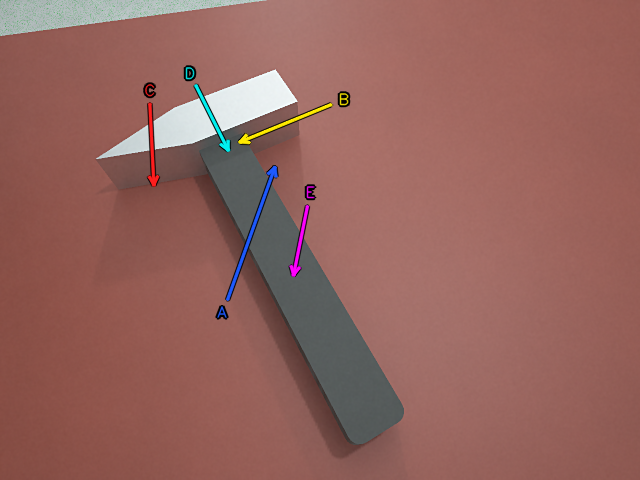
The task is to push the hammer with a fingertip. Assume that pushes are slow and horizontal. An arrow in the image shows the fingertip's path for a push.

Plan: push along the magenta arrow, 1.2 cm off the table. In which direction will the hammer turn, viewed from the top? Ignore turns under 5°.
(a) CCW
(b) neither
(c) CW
c
